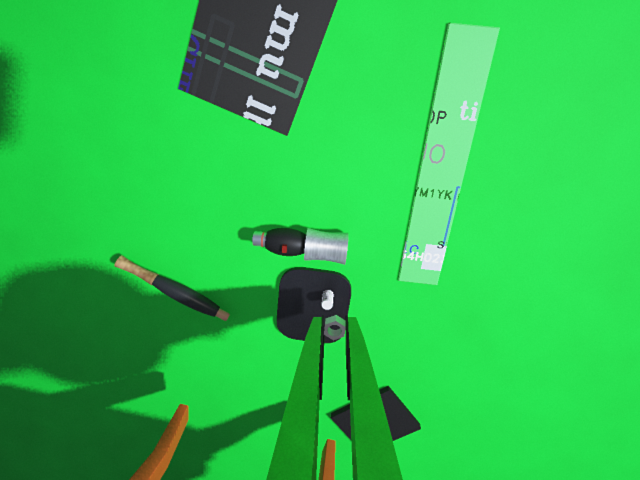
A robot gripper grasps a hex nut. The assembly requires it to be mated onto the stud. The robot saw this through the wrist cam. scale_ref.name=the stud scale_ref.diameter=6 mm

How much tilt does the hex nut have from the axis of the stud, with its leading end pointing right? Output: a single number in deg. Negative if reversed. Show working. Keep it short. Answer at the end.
Leading end at (335, 324)
10 mm back along its center line: (334, 337)
If it were straight, that would be at (334, 337)
The difference has a component of 0.0 px left
At about 2.21 px/mm, that's 0.0 / 2.21 = 0.0 mm
Its tail end leans asin(0.0 / 10) = 0° that way
Answer: 0

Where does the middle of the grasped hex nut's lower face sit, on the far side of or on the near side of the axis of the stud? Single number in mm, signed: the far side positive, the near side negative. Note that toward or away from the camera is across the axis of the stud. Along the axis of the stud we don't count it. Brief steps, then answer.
Leading end at (335, 324), stud at (327, 305)
Gap along the axis ≈ 19.2 mm
Pushed straight on, it lands at (336, 302)
Its miss has a component of 3.7 px to the near side
Scale that way ≈ 1.62 px/mm
Offset = 3.7 / 1.62 = 2.3 mm
Answer: -2.3

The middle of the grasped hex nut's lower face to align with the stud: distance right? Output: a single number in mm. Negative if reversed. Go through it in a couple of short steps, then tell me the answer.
Leading end at (335, 324), stud at (327, 305)
Gap along the axis ≈ 19.2 mm
Pushed straight on, it lands at (336, 302)
Its miss has a component of 9.0 px right
Scale that way ≈ 1.91 px/mm
Offset = 9.0 / 1.91 = 4.7 mm
Answer: -4.7

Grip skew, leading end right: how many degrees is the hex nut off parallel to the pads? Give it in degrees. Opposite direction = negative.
+2

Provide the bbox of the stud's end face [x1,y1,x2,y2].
[321, 300, 332, 309]

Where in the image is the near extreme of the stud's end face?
(327, 300)

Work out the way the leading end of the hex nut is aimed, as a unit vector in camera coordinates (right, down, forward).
[0.07, -0.40, 0.92]

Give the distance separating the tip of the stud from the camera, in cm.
20.4 cm

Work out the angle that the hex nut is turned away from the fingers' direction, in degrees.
2°

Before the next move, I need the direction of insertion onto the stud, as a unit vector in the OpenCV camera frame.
[0.07, -0.40, 0.92]
